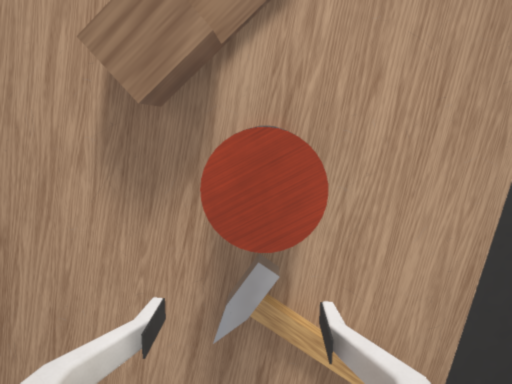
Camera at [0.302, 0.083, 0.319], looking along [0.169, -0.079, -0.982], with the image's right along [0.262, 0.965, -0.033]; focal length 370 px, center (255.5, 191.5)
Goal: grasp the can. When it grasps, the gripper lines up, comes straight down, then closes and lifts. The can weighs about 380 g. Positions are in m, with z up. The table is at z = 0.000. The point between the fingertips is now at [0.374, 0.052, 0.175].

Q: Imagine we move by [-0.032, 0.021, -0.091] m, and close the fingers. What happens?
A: A finger hits the can on the way in.

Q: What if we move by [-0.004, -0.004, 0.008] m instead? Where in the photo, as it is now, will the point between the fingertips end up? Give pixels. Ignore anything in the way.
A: [227, 313]

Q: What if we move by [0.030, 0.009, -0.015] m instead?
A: [280, 346]
